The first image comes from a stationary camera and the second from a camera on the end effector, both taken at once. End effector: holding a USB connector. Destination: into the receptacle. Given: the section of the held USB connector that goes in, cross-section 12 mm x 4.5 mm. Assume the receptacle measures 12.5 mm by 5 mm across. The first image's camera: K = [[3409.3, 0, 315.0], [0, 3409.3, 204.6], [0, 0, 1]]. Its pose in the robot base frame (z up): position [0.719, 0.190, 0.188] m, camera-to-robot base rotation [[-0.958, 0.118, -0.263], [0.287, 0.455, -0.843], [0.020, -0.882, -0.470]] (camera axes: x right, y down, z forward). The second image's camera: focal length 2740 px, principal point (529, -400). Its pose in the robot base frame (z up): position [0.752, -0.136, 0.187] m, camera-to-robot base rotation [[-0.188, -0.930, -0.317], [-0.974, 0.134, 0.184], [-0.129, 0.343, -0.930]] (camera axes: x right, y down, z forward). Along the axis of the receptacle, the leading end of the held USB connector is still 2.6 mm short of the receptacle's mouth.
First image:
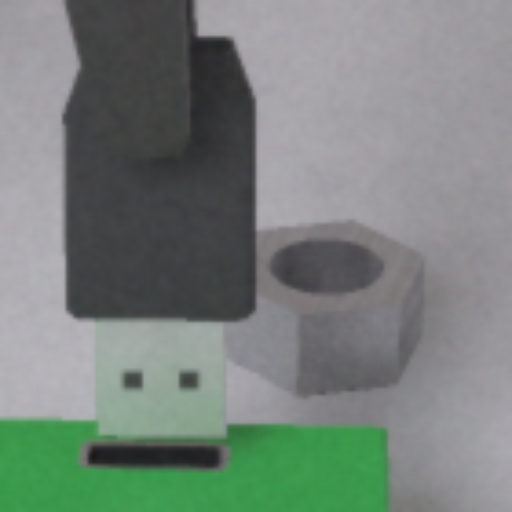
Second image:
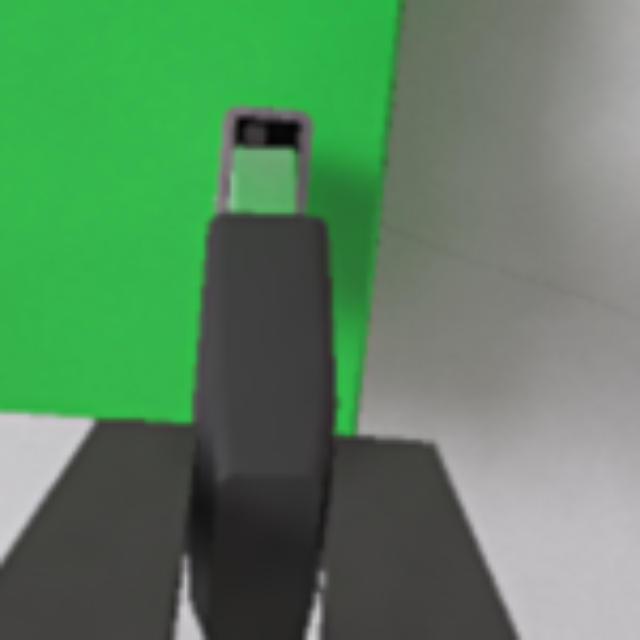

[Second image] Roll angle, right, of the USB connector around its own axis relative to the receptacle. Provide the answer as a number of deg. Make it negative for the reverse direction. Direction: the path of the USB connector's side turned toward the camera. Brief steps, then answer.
Across its tip, its midline runs from (227, 217) to (289, 219)
Matched to the receptacle, that would run from (227, 217) to (289, 219)
So it's rolled about 0°
Answer: 0
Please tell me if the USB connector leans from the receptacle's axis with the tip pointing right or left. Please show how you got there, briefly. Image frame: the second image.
Tip at (258, 218)
30 mm back along its center line: (261, 487)
If it were straight, that would be at (227, 492)
The difference has a component of 33.1 px right
At about 16.01 px/mm, that's 33.1 / 16.01 = 2.1 mm
Its tail end leans asin(2.1 / 30) = 4° that way, so its tip points left
Answer: left
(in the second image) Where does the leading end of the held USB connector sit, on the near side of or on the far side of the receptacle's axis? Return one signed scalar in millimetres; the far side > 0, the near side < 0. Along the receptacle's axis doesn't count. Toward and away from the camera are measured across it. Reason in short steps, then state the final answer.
The second image: tip at (258, 218), receptacle at (262, 189)
The first image: tip at (162, 431), receptacle at (154, 456)
Let g be the gap along the axis, d the offset away from the second image's camera, and s the offset to the right in the second image
s ≈ 0.0 mm
In the second image it looks 2.1 mm out along the axis: 0.55 g + 0.83 d = 2.1
In the first image it looks 2.4 mm out along the axis: 0.92 g - 0.03 d + 0.39 s = 2.4
Solving: g = 2.6 mm, d = 0.8 mm
Answer: 0.8
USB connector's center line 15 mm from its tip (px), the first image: (161, 277)
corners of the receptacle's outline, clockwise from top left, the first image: (90, 444), (221, 447), (219, 468), (86, 465)
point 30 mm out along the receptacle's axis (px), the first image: (156, 153)
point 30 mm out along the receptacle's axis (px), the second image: (232, 456)
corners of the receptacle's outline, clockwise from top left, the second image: (234, 114), (303, 119), (289, 263), (222, 258)
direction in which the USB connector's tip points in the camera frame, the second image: [-0.10, -0.35, 0.93]
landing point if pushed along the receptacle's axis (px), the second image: (260, 198)
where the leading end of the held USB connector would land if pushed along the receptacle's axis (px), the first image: (162, 456)
